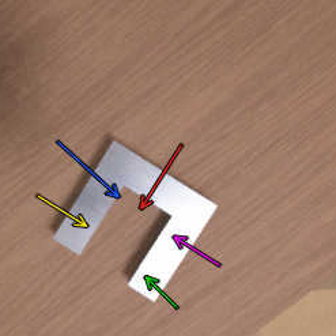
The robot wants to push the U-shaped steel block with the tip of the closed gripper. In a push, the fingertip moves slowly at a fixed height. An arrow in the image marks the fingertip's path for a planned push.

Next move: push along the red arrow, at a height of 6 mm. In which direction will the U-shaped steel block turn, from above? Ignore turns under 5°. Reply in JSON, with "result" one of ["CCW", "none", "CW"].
{"result": "none"}
